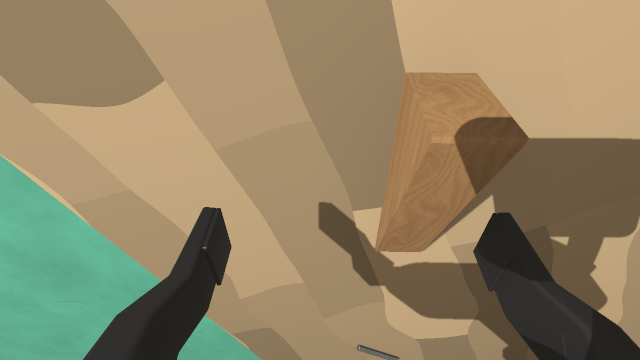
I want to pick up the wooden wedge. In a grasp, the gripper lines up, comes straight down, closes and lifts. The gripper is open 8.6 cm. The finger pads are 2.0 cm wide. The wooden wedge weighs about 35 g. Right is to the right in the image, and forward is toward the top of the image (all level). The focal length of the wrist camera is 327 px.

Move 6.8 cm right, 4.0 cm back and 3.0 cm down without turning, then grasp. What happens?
A finger hits the wooden wedge on the way in.

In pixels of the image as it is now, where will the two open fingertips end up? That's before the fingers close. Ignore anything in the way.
[396, 235] and [575, 239]
